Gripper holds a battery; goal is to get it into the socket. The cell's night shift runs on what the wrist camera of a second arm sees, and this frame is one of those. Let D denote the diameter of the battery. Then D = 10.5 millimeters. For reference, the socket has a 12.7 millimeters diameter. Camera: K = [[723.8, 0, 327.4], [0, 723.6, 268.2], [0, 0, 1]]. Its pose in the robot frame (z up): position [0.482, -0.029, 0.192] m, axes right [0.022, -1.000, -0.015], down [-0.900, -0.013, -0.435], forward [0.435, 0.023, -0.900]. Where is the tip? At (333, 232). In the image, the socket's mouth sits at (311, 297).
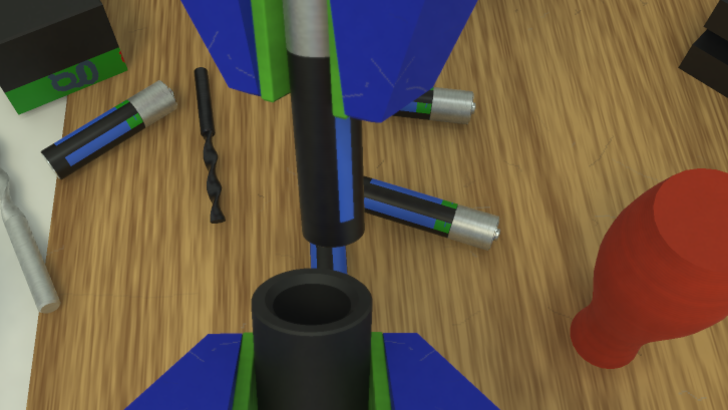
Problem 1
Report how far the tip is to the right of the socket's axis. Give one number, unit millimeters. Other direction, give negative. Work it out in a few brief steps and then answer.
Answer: Tip at (333, 232), socket at (311, 297)
Gap along the axis ≈ 7.1 mm
Pushed straight in, it lands at (333, 268)
Its miss has a component of 21.5 px to the right
Scale that way ≈ 6.0 px/mm
Offset = 21.5 / 6.0 = 3.6 mm
So: 3.6
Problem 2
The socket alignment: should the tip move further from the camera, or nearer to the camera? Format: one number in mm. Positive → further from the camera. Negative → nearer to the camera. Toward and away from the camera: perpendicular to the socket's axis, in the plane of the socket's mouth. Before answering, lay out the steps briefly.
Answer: Tip at (333, 232), socket at (311, 297)
Gap along the axis ≈ 7.1 mm
Pushed straight in, it lands at (333, 268)
Its miss has a component of 29.6 px further from the camera
Scale that way ≈ 3.18 px/mm
Offset = 29.6 / 3.18 = 9.3 mm
So: -9.3
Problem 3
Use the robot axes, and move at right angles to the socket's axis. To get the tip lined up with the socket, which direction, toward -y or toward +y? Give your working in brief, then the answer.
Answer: Move to the right ≈ -3.6 mm, along [0.03, -1.00, -0.02]
Move further from the camera ≈ -9.3 mm, along [0.84, 0.03, -0.55]
y: -3.6 × -1.0 + -9.3 × 0.03 = 3.3 mm
So: +y
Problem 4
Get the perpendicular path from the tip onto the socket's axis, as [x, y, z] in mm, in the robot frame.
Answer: [-7.9, 3.3, 5.2]
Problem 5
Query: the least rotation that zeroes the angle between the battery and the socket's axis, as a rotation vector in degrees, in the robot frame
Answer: [2, 4, -2]
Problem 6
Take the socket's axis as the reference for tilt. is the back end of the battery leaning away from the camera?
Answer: no
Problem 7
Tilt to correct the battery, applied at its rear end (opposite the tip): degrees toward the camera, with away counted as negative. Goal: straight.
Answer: -4°
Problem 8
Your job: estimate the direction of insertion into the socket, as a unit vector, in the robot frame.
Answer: [-0.55, 0.00, -0.84]
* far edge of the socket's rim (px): (312, 277)
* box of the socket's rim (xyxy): [272, 277, 351, 320]
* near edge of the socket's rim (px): (311, 320)
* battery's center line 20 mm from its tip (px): (327, 120)
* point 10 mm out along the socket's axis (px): (311, 243)
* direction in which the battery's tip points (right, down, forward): [0.05, 0.82, 0.57]
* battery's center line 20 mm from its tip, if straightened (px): (334, 116)
